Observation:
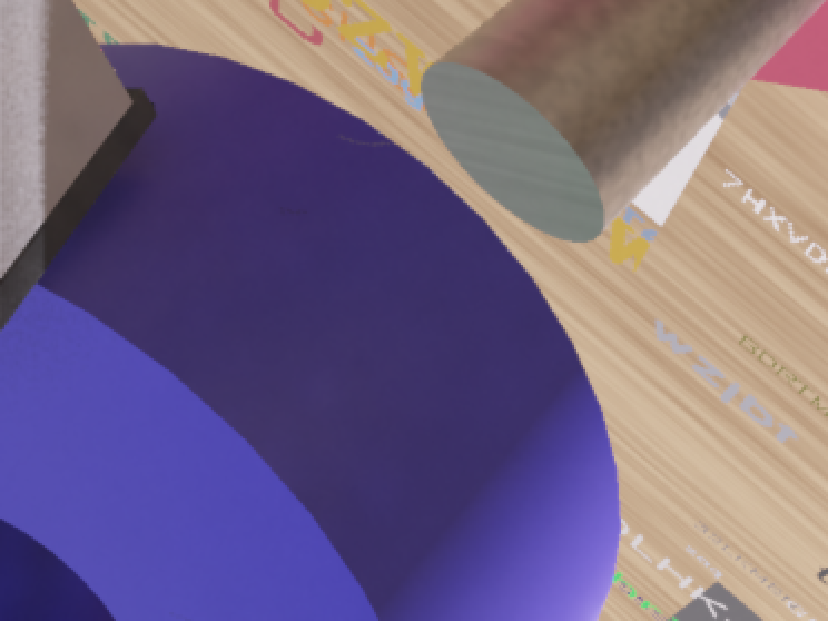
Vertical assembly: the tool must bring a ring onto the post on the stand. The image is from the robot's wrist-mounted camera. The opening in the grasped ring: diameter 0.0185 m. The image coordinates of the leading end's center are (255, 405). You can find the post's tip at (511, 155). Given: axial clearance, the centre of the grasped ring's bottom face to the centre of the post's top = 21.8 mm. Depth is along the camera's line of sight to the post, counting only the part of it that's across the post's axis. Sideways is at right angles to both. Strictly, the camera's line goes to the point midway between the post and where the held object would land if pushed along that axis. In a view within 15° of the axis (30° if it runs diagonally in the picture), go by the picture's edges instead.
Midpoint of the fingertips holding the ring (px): (205, 398)
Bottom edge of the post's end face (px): (595, 238)
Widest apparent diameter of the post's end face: 239 px
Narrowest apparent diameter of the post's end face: 94 px
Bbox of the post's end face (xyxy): [420, 62, 604, 242]
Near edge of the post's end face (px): (548, 120)
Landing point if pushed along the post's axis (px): (520, 159)
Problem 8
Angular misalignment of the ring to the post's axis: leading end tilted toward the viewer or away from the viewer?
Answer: Away
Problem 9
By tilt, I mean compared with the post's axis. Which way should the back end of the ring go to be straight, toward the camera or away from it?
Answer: Away from the camera, by 22°.
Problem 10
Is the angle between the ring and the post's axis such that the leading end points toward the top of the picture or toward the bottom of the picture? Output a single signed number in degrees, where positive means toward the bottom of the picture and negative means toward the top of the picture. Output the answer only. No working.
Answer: 1
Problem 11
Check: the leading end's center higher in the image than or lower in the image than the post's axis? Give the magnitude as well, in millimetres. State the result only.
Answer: Lower, 0.7 mm
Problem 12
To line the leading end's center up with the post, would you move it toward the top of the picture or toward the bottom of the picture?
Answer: Up
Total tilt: 22 degrees
